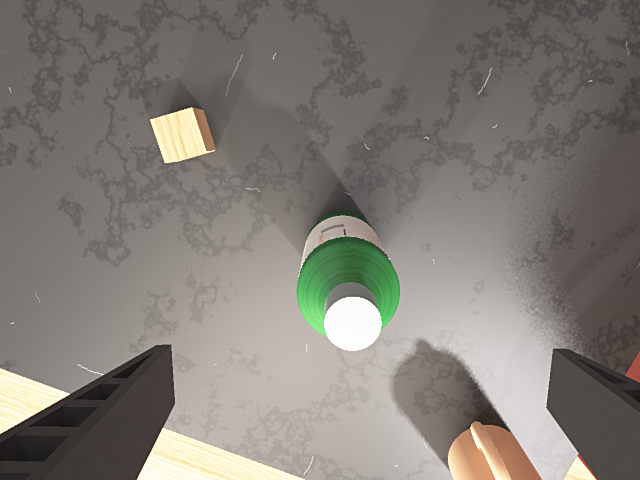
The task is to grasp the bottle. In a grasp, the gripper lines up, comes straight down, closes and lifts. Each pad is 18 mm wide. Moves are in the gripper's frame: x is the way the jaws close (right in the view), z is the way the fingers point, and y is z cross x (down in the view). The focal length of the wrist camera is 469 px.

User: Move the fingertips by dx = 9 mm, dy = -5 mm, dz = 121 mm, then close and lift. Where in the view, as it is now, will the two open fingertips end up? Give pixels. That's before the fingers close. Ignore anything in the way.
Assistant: [262, 254] and [460, 256]

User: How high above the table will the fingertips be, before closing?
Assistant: 137 mm

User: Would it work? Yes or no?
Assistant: No
